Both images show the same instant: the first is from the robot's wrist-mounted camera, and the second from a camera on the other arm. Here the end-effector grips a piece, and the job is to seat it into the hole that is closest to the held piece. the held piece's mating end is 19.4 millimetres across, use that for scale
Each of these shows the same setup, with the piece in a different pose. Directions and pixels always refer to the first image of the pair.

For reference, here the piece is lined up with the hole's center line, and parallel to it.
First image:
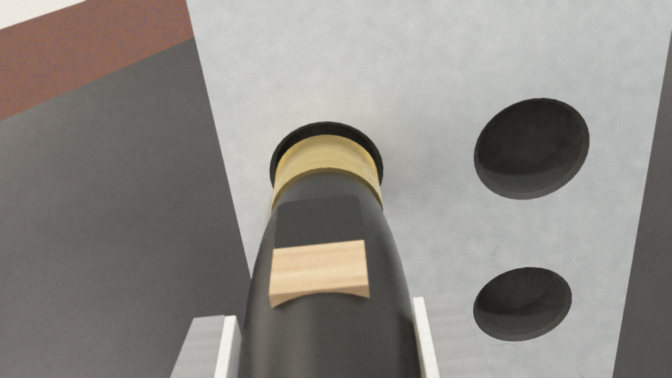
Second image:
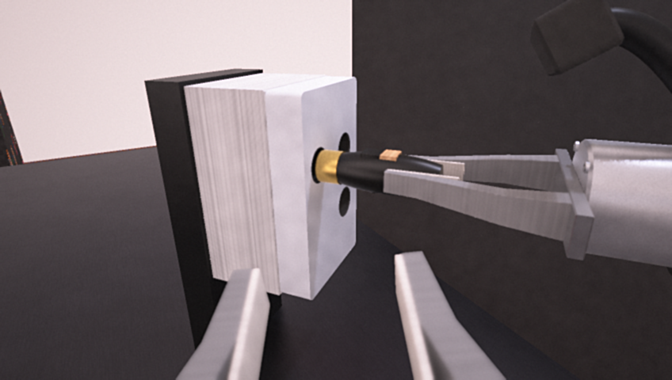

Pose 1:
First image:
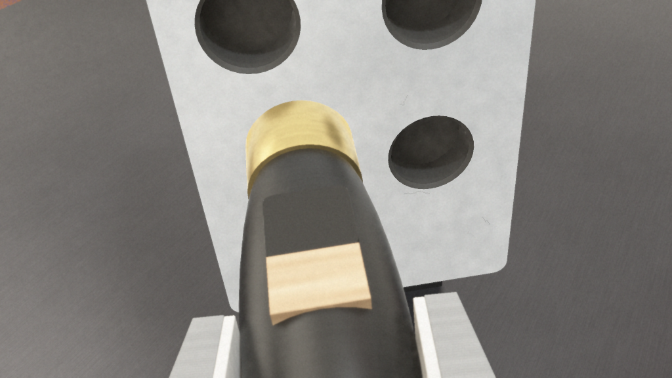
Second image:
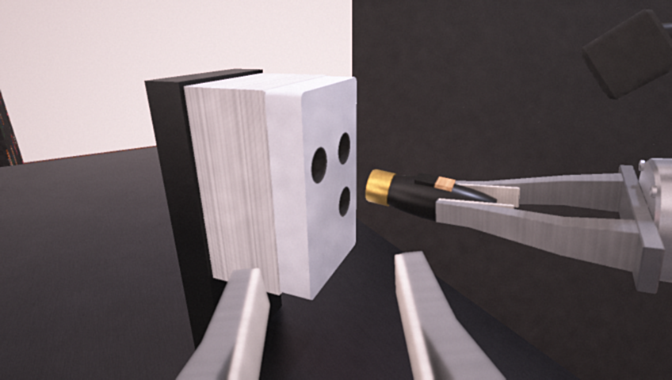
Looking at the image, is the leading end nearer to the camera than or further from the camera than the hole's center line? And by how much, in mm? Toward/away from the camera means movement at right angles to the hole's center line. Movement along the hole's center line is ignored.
10.5 mm further

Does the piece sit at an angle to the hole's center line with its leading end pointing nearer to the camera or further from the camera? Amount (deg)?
6° nearer

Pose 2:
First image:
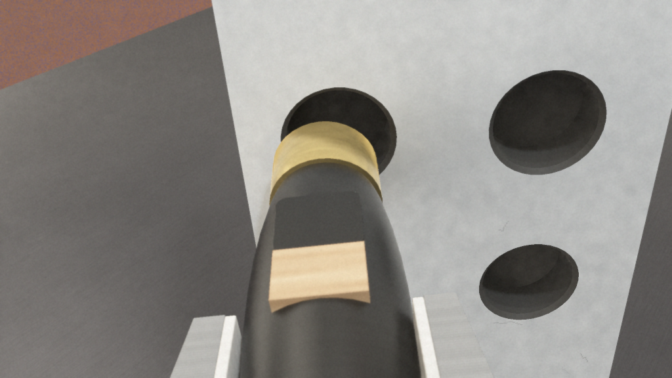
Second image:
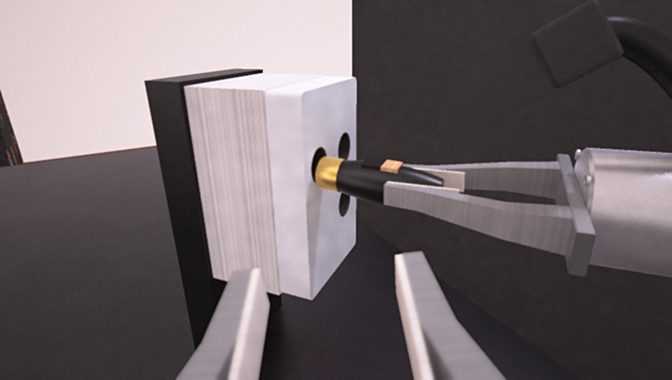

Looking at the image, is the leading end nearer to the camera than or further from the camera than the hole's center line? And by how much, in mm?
3.2 mm further

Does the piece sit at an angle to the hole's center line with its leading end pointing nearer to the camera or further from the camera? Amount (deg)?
3° nearer

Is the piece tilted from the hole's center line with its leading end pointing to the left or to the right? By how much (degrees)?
0°

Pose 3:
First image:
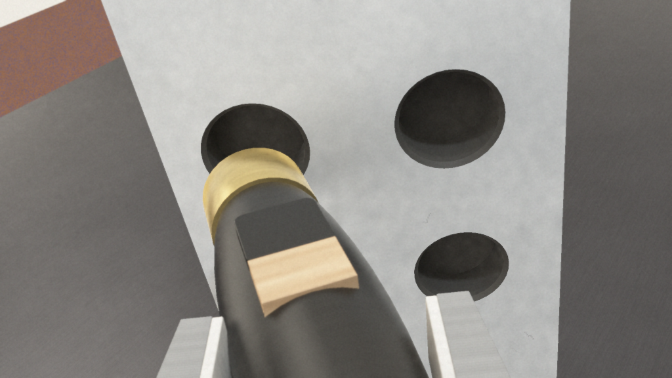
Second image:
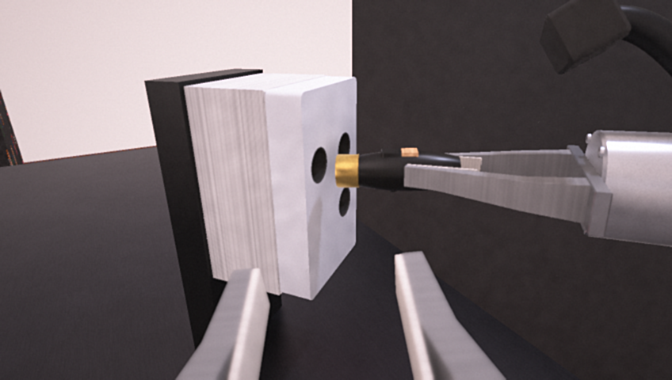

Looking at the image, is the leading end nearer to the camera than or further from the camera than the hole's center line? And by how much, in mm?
1.9 mm further

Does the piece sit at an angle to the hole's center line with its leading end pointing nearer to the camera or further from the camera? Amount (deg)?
7° further

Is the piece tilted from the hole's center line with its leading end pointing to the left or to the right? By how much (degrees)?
15° left

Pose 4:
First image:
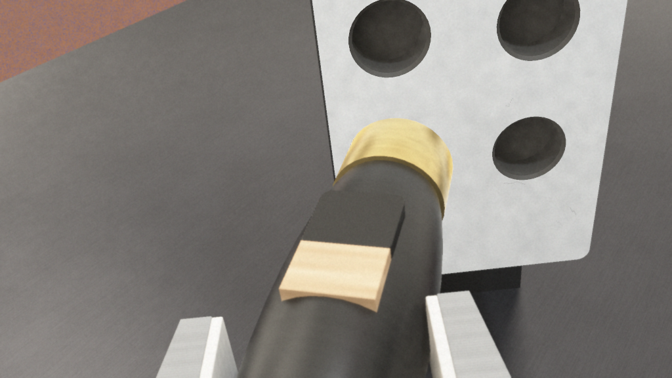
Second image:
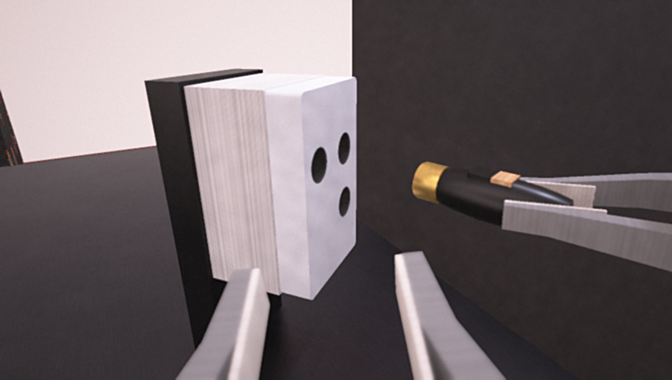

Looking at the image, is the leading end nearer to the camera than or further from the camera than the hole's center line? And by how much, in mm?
1.5 mm nearer

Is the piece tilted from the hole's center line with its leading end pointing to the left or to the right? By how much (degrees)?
17° right
